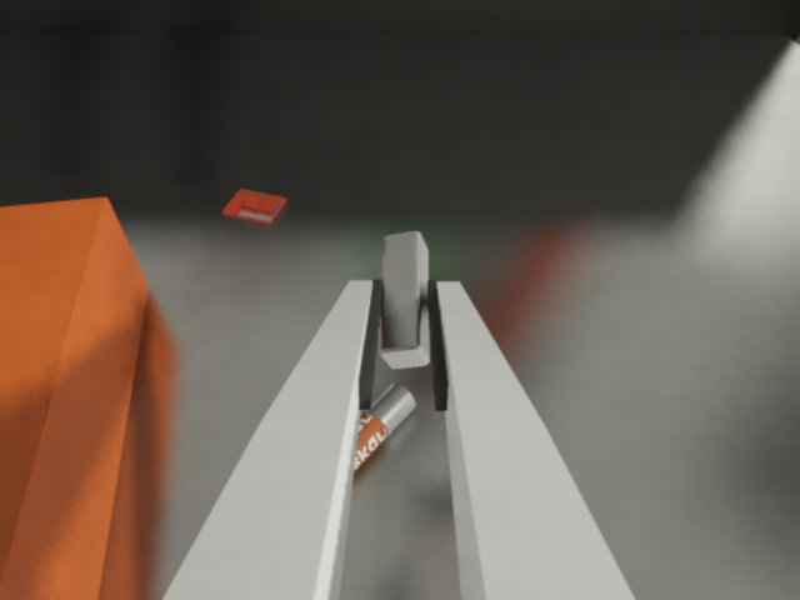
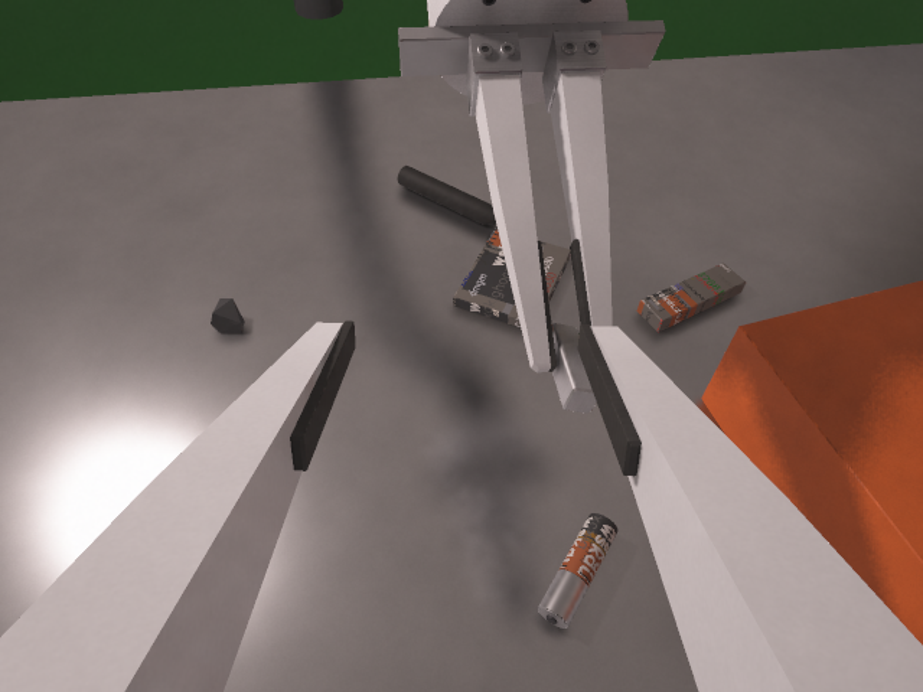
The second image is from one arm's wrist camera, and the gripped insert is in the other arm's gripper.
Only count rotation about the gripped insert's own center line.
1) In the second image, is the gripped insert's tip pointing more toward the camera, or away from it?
Toward

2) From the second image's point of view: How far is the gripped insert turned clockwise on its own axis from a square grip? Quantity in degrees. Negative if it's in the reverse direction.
17
